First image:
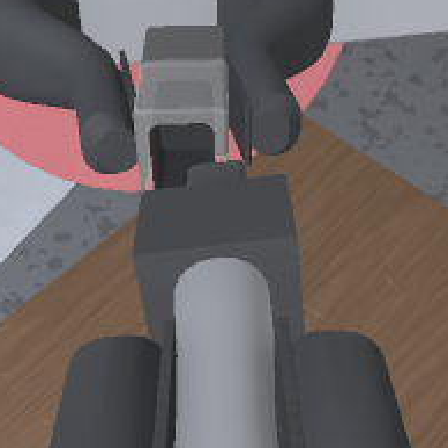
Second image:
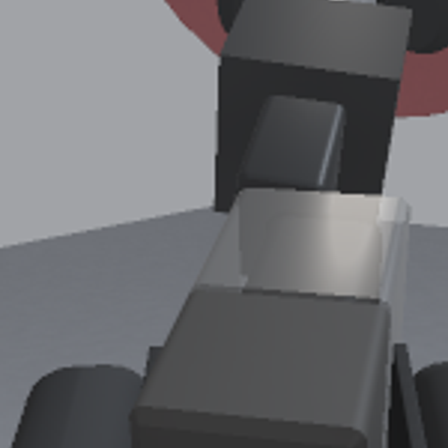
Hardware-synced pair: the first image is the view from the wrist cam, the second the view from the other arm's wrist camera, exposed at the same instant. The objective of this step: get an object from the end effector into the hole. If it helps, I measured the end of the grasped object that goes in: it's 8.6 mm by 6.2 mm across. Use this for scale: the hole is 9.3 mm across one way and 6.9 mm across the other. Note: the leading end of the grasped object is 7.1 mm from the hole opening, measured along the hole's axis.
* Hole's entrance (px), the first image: [183, 163]
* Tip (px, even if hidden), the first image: [221, 198]
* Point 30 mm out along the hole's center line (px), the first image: [173, 338]
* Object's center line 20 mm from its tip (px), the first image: [224, 294]
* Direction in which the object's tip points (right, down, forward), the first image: [-0.02, -0.60, 0.80]
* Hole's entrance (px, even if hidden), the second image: [322, 283]
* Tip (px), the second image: [276, 233]
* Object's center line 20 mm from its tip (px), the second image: [316, 98]
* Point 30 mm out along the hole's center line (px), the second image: [373, 114]
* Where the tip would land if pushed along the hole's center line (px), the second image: [256, 282]
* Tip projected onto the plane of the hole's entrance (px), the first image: [221, 165]

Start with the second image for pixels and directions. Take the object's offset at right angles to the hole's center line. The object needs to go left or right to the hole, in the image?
Right

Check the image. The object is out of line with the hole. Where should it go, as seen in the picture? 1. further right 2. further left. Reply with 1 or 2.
1

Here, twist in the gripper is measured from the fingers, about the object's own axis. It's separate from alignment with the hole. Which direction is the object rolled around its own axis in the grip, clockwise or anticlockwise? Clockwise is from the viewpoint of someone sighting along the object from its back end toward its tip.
Anticlockwise

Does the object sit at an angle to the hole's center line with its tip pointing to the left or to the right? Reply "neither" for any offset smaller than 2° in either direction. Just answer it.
Right

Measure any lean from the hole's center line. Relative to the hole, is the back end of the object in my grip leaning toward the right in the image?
No

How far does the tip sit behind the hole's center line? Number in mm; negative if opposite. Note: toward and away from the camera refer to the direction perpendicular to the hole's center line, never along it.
2

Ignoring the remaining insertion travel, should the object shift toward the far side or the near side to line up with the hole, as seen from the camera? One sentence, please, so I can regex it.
It should shift toward the near side.

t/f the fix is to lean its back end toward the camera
false

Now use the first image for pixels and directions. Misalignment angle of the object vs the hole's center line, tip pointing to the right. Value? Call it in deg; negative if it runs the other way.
0
